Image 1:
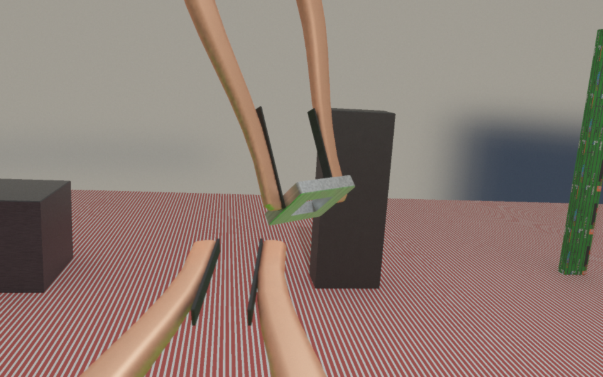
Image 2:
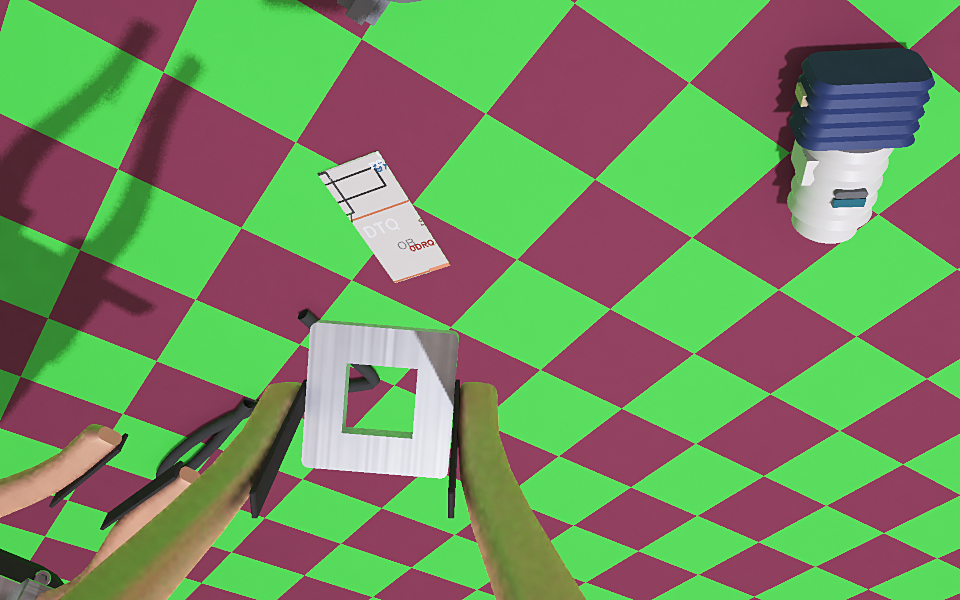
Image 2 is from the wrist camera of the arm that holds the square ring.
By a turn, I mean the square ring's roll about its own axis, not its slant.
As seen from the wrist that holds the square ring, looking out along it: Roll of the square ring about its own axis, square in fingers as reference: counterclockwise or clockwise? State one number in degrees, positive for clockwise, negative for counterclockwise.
5
